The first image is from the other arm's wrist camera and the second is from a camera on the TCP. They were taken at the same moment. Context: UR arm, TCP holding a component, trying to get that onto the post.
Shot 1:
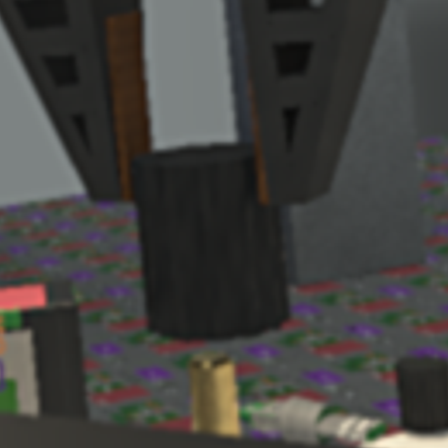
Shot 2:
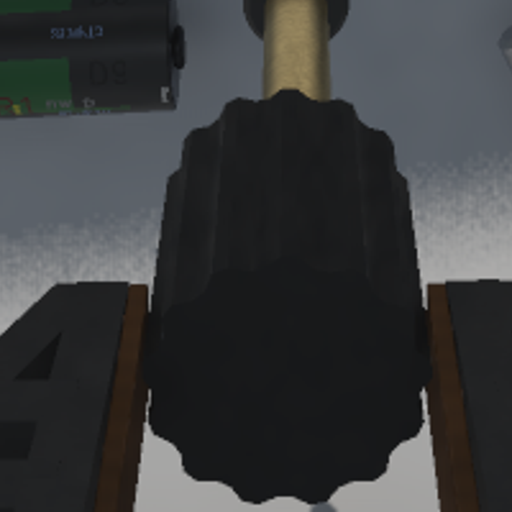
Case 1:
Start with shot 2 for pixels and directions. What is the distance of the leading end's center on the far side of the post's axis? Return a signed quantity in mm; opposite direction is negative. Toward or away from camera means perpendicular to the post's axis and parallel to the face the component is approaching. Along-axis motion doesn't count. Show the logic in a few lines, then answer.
Shot 2: leading end at [287, 197], post at [297, 148]
Shot 1: leading end at [219, 323], post at [209, 356]
Let g be the gap along the axis, d the offset away from shot 2's camera, and s the offset to the right in shot 2
s ≈ -0.8 mm
In shot 2 it looks 3.6 mm out along the axis: 0.5 g + 0.87 d + 0.01 s = 3.6
In shot 1 it looks 3.9 mm out along the axis: 0.97 g + 0.23 d + 0.12 s = 3.9
Solving: g = 3.6 mm, d = 2.1 mm
=> 2.1
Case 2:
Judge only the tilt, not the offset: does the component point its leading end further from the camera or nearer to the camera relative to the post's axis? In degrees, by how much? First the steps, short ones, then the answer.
If it were straight, the component would be seen about 32° from end-on
It's seen about 31° from end-on
Its rear end leans 32 - 31 = 1° nearer to the camera, so its leading end points further from the camera
=> 1° further
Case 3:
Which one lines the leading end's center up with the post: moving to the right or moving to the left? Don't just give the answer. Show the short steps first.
Leading end at [287, 197], post at [297, 148]
Gap along the axis ≈ 3.7 mm
Pushed straight on, it lands at [287, 171]
Its miss has a component of 9.8 px to the left
Scale that way ≈ 13.0 px/mm
Offset = 9.8 / 13.0 = 0.8 mm
=> right
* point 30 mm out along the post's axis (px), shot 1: [186, 117]
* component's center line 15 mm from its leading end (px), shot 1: [207, 204]
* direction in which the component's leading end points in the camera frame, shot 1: [0.10, 0.99, 0.03]
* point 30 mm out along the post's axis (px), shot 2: [299, 411]
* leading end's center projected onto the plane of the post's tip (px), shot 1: [221, 352]
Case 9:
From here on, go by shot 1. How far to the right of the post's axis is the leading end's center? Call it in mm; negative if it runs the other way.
1.6
